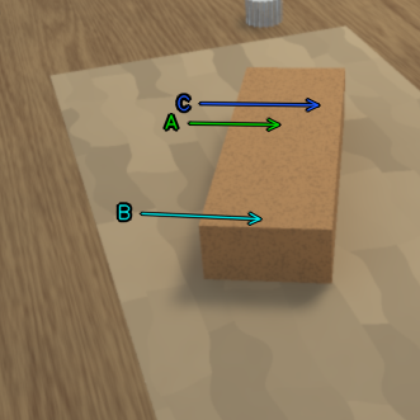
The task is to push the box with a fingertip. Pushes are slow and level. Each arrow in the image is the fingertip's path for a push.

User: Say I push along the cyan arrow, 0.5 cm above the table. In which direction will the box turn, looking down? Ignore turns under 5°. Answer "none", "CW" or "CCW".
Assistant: CCW

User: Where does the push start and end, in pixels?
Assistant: From (141, 213) to (259, 219)
